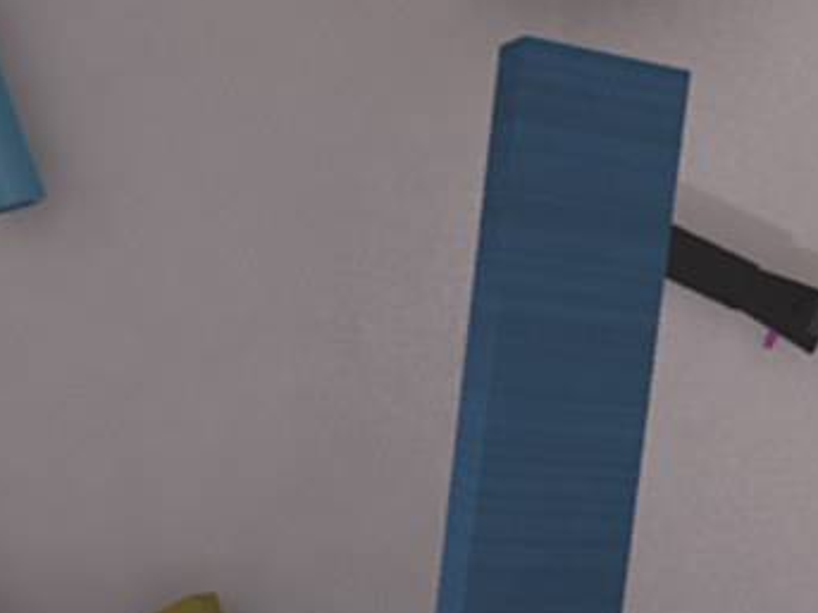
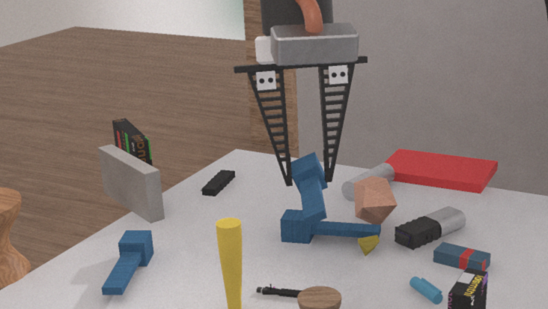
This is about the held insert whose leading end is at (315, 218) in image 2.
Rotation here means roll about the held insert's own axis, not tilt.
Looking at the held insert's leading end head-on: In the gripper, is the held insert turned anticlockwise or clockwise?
Anticlockwise
